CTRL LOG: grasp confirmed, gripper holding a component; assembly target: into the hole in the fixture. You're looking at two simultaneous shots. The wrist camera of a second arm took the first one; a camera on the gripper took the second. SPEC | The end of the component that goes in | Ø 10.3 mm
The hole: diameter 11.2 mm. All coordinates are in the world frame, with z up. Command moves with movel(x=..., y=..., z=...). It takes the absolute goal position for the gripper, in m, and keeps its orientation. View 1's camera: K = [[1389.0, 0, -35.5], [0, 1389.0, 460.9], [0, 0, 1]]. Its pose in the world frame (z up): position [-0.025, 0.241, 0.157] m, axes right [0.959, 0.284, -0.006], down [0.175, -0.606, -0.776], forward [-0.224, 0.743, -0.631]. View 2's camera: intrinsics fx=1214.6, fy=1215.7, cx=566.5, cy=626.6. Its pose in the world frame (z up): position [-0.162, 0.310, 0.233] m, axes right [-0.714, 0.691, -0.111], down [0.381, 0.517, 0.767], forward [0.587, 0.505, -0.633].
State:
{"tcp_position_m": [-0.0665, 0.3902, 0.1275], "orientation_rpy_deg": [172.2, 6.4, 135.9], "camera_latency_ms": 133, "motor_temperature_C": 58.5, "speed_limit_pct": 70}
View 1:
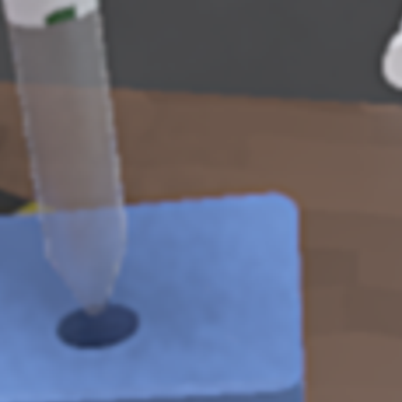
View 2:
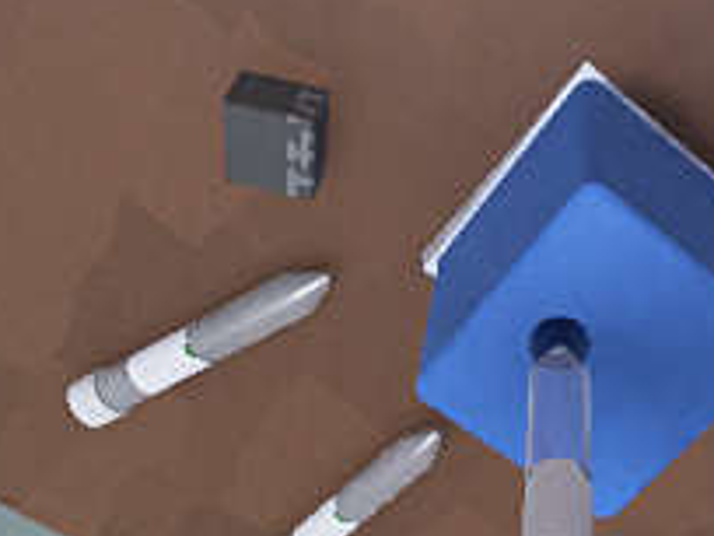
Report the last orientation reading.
[172.2, 6.4, 135.9]

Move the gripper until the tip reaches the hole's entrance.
movel(x=-0.0660, y=0.3903, z=0.1248)
